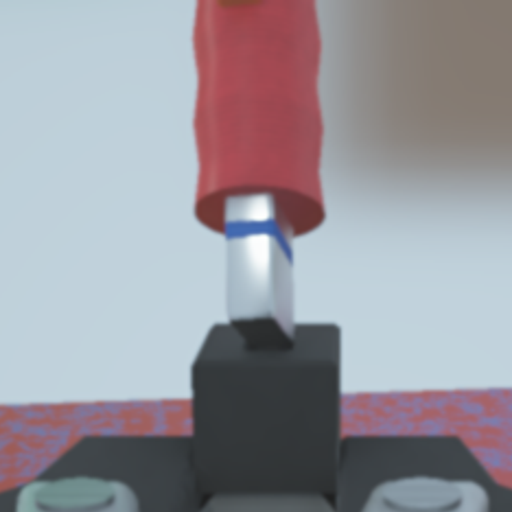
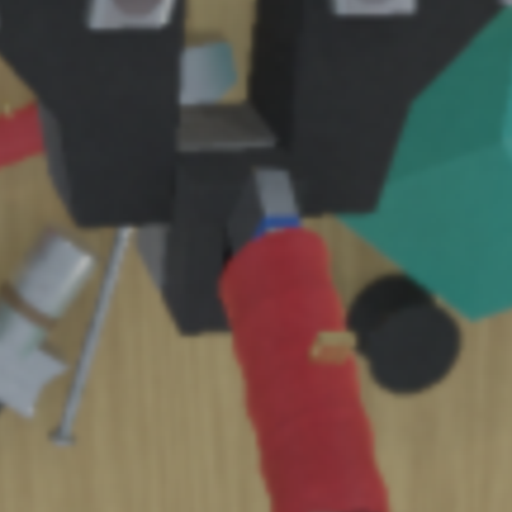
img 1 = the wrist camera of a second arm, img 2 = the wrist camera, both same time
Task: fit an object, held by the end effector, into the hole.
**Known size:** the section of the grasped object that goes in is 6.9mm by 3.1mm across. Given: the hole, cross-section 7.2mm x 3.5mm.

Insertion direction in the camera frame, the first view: [0.00, 0.95, 0.32]
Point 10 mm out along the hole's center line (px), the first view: [266, 192]
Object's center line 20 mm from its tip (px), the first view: [257, 43]
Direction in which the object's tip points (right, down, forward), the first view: [0.03, 0.99, -0.16]
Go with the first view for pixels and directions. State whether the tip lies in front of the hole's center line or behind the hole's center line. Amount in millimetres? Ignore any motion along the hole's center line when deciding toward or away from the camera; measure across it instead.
In front, 6 mm
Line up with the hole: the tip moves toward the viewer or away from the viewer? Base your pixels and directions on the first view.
Away
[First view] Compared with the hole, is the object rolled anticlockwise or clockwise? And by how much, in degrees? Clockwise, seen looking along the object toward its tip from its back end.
Clockwise, 8 degrees
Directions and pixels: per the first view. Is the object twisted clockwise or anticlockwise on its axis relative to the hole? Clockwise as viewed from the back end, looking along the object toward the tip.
Clockwise
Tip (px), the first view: [262, 332]
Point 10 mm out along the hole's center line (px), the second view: [269, 305]
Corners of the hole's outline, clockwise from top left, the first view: [248, 330], [297, 330], [292, 350], [240, 350]
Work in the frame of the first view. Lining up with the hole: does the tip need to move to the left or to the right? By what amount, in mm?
Right, 1 mm
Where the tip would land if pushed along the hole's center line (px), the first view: [262, 358]
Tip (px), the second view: [256, 198]
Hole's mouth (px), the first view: [270, 340]
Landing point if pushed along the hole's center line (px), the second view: [251, 191]
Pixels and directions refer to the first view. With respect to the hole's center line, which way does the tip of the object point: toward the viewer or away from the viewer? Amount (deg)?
Toward, 28 degrees
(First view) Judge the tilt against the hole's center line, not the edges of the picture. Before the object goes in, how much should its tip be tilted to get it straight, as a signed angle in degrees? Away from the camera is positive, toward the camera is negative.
+28°
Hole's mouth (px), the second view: [242, 261]
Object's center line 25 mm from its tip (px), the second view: [313, 441]
